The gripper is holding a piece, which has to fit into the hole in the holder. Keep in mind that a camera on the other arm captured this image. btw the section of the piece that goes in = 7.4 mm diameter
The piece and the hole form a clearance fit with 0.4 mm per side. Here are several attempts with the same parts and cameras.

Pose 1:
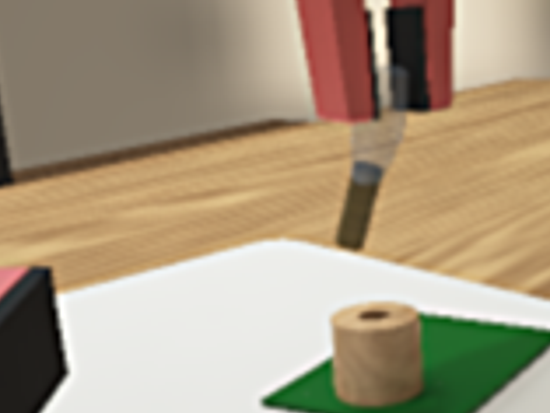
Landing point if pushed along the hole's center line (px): (354, 316)
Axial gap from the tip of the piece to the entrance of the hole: 19 mm

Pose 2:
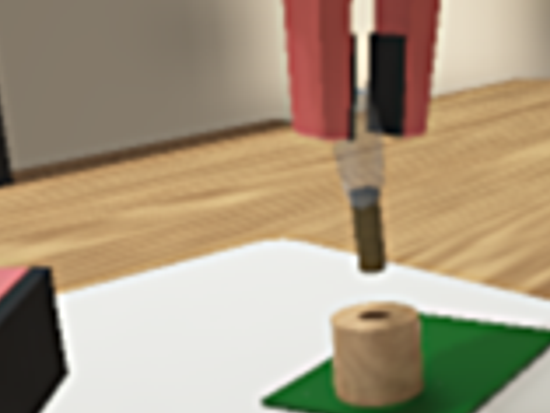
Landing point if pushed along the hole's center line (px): (375, 310)
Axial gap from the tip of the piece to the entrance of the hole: 11 mm

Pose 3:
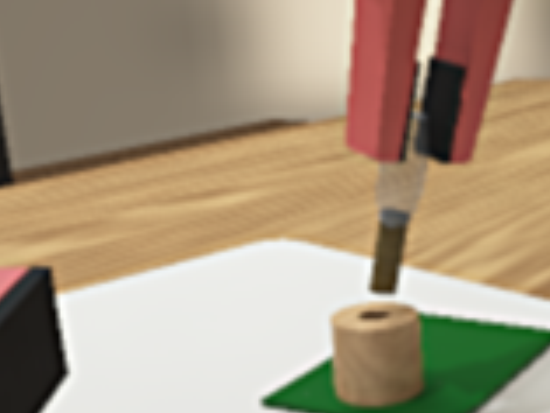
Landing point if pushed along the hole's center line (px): (383, 312)
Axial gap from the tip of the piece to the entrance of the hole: 5 mm

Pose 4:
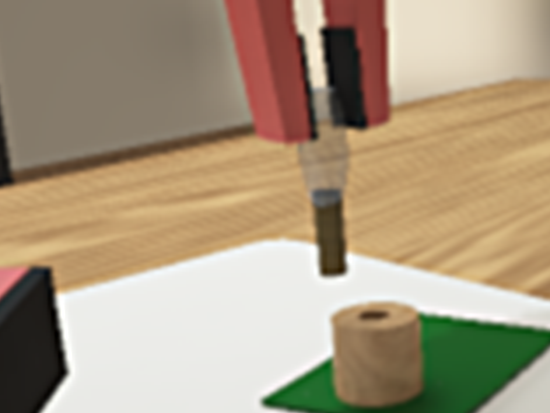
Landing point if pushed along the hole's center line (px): (337, 317)
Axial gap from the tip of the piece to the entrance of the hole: 12 mm

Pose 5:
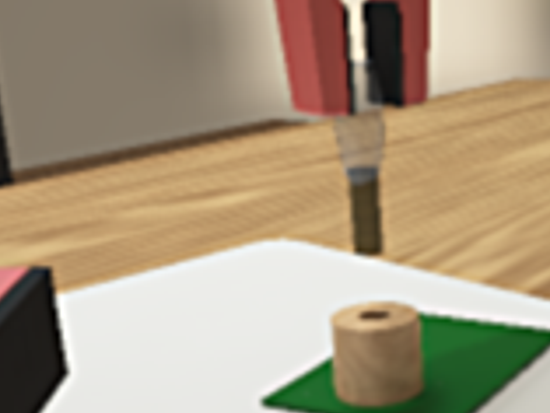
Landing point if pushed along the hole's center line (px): (373, 320)
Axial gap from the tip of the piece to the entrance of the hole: 18 mm

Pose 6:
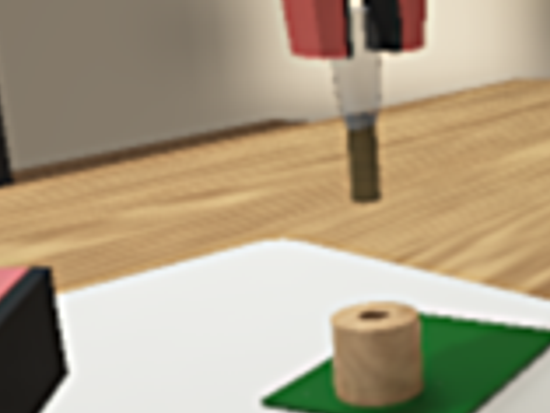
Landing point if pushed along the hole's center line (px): (374, 314)
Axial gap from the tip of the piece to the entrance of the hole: 30 mm

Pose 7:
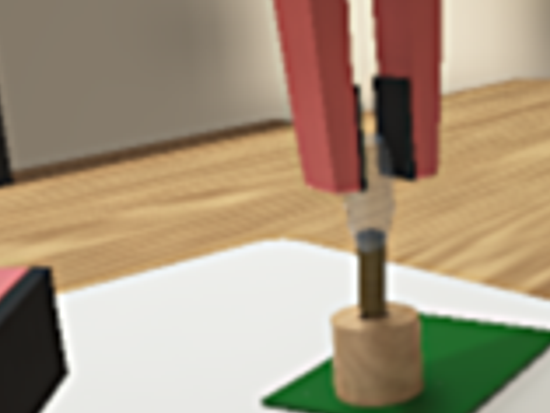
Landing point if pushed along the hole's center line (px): (373, 315)
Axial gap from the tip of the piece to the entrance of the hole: 2 mm

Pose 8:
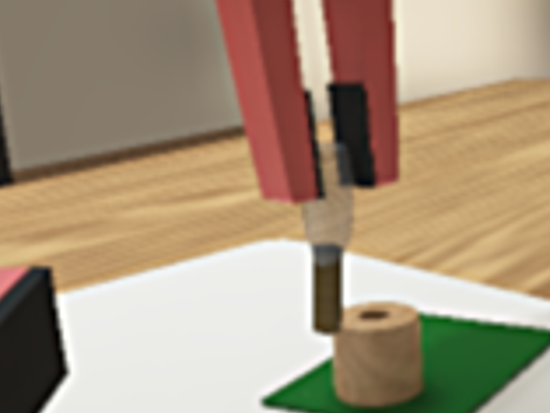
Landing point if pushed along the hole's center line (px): (327, 331)
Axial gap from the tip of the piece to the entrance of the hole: 1 mm
